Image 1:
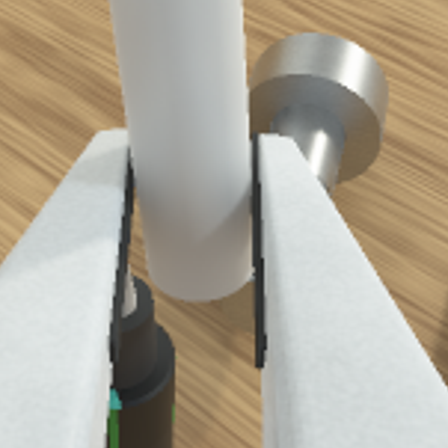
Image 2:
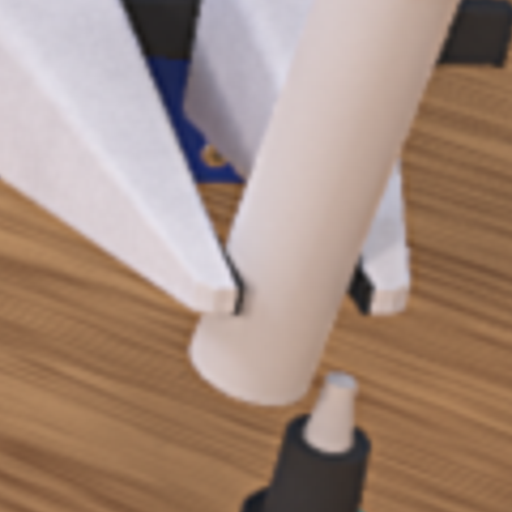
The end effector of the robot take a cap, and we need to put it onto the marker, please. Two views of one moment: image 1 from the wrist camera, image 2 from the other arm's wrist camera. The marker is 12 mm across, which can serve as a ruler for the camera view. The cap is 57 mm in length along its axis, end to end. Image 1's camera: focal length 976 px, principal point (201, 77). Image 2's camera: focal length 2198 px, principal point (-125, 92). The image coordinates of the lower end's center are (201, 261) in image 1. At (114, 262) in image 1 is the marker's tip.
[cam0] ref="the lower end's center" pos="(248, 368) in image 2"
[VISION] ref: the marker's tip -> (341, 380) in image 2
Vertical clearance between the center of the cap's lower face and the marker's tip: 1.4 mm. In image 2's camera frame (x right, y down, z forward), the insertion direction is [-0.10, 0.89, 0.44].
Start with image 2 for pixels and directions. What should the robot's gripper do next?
Tilt the cap's top 7° left, pivoting on its lower end. Shift the cap 11.1 mm right and 4.5 mm away from the camera. Then push it straight on.
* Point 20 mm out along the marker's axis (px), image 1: (110, 156)
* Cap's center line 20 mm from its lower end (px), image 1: (190, 147)
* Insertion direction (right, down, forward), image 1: [-0.03, 0.78, 0.63]
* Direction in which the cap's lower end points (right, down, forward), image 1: [0.07, 0.82, 0.57]
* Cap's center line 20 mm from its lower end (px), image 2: (298, 233)
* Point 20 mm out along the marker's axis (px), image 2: (373, 240)
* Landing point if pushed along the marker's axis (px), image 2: (246, 378)
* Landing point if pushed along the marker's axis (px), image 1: (201, 268)
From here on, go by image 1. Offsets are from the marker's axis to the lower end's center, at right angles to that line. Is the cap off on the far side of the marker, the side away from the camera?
No
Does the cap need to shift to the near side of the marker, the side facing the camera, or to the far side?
far
